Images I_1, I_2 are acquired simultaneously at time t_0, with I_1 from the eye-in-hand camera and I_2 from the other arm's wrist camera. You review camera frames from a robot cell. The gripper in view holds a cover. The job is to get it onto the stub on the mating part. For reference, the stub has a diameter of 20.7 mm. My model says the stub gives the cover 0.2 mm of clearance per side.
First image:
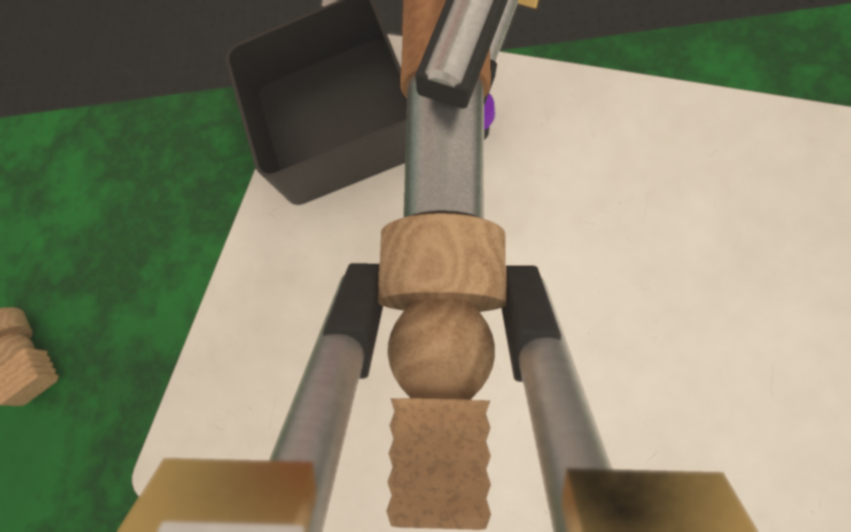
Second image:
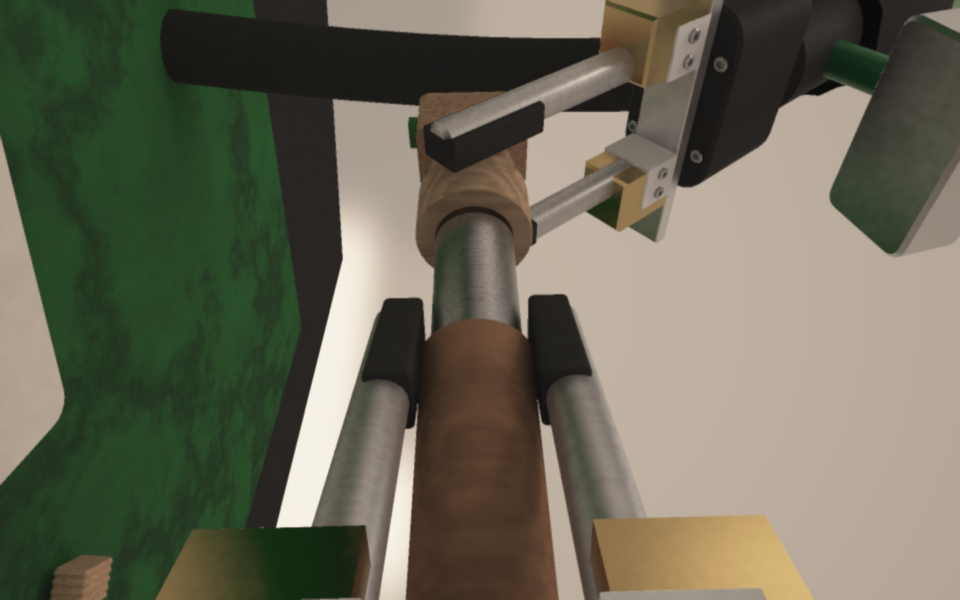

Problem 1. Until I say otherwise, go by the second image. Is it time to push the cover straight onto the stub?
Yes. It's lined up and straight, so guide it straight on.
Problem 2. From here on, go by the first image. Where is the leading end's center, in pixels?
[442, 233]
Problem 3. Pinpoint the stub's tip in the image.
[443, 223]
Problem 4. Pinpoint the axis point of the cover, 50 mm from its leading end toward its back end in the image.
[439, 440]
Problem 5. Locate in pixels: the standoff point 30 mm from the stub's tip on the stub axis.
[441, 342]
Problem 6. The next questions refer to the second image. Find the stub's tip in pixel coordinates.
[474, 244]
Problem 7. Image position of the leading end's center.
[474, 238]
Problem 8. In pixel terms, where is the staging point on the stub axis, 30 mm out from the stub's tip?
[473, 180]
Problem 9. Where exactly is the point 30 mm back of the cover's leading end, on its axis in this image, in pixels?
[472, 176]
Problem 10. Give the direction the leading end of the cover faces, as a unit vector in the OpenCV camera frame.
[0.02, 0.70, -0.71]
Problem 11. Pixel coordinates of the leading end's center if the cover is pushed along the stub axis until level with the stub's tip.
[474, 244]
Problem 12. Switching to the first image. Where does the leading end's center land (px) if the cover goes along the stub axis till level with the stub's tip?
[443, 223]
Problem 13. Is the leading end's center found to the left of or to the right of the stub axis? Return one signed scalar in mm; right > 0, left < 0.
-0.1
